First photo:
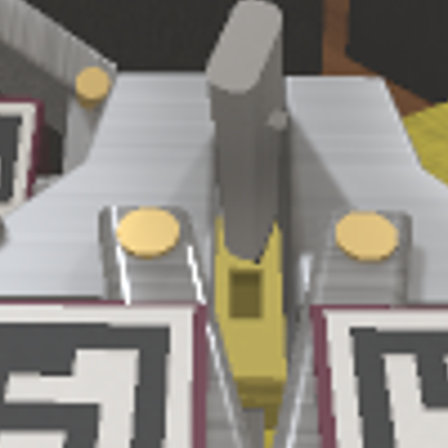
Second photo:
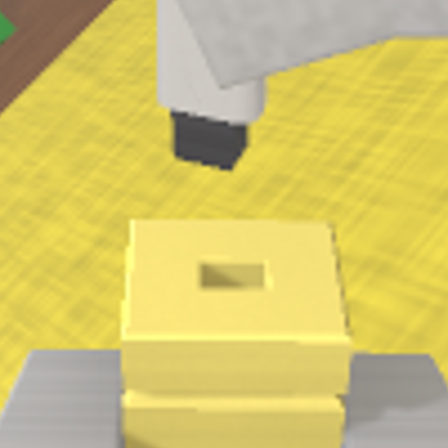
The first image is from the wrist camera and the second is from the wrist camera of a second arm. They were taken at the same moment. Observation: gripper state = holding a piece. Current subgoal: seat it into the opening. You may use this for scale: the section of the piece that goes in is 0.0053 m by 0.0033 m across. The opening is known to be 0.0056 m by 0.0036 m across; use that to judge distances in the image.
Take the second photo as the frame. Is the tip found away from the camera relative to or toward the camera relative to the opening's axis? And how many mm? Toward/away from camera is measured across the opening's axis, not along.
0 mm

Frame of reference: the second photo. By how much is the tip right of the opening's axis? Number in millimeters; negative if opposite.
-2

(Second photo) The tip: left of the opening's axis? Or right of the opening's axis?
left

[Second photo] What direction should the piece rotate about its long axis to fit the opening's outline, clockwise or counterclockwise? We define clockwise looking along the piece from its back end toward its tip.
counterclockwise

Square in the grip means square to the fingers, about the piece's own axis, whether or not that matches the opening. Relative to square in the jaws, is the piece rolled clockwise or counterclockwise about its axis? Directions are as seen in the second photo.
clockwise

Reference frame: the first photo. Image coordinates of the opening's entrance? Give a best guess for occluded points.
(246, 294)

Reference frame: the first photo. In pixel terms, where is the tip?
(254, 237)

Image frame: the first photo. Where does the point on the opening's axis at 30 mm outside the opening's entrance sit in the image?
(255, 187)

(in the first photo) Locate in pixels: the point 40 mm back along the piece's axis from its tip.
(245, 53)

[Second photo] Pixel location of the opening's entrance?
(234, 273)

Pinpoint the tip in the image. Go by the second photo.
(210, 155)

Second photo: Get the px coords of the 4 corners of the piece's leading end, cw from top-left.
(189, 139), (243, 152), (231, 171), (176, 158)

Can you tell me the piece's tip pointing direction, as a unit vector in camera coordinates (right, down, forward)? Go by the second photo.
[0.00, 0.81, 0.59]

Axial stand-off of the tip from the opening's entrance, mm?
11 mm

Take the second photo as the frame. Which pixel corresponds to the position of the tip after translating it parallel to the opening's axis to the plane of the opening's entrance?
(208, 269)

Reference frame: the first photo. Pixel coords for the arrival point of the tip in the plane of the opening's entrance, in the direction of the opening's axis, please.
(250, 274)
